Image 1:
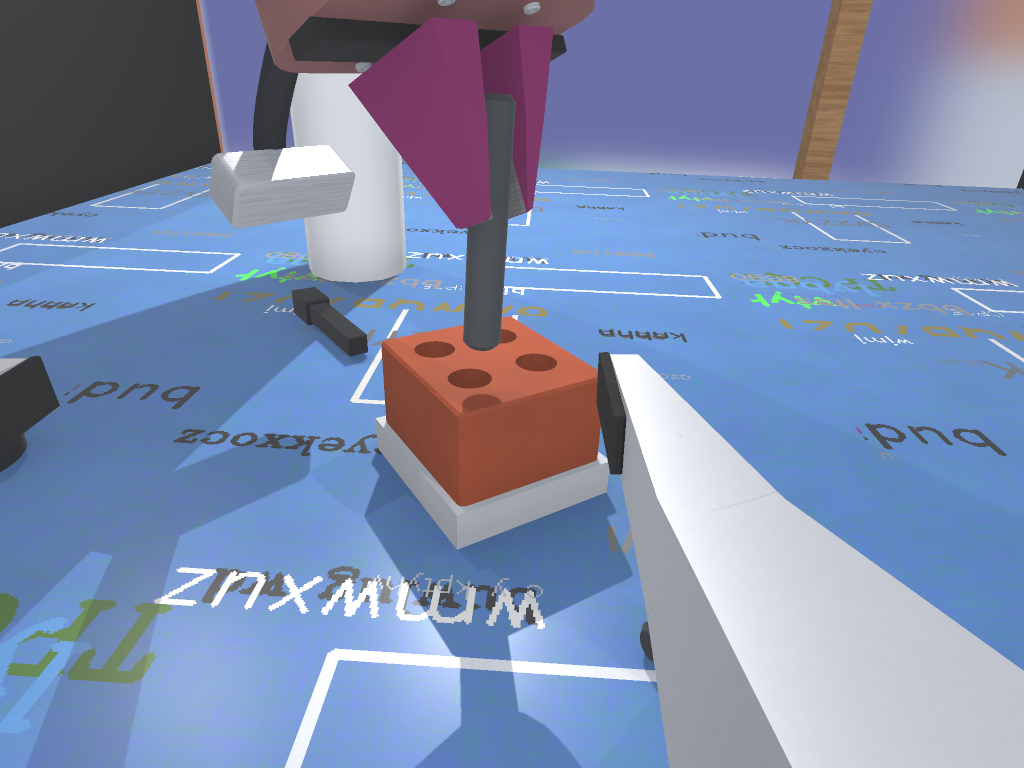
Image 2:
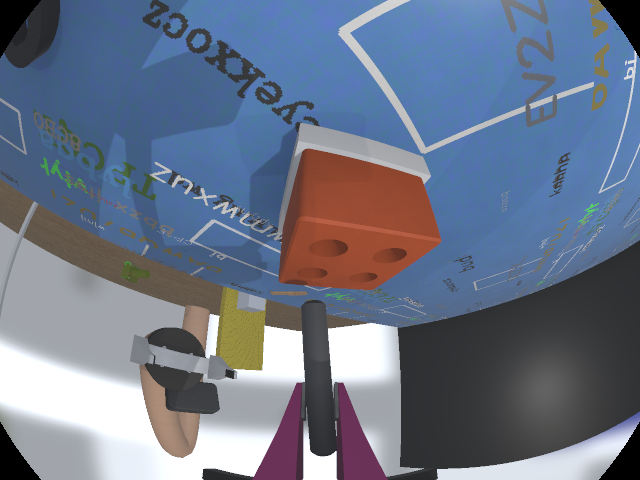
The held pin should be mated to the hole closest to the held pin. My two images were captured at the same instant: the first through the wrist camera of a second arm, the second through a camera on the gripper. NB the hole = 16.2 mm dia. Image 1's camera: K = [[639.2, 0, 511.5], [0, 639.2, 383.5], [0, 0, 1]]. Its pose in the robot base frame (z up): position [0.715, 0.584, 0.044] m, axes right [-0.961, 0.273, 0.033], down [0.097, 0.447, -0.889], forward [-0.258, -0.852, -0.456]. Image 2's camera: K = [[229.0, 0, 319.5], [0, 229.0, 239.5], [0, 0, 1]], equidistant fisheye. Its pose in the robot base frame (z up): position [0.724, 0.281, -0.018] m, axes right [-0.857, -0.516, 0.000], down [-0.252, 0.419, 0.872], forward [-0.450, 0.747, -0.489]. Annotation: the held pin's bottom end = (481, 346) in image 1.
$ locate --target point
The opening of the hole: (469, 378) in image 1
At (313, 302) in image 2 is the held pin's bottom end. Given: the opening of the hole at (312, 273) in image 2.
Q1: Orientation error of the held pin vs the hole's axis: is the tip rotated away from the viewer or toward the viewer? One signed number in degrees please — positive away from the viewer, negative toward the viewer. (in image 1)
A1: -3.3

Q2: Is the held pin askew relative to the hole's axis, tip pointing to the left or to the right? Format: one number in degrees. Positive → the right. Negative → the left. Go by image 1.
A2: -2.2

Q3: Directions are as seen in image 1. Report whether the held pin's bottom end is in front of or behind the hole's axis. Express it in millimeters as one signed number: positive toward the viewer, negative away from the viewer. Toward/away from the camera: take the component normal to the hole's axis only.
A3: 3
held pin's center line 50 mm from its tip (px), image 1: (489, 199)
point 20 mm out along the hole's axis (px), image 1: (470, 327)
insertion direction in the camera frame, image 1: [-0.03, 0.89, 0.46]
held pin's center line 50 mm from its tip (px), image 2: (319, 397)
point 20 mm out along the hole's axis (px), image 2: (311, 310)
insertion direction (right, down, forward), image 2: [0.00, -0.87, 0.49]
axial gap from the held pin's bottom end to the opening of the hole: 14 mm
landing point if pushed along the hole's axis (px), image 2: (313, 276)
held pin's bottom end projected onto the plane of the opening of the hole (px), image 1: (480, 382)

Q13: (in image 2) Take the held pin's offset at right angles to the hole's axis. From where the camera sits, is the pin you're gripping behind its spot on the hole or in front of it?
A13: Behind

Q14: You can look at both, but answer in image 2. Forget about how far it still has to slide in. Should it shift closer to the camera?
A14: Yes
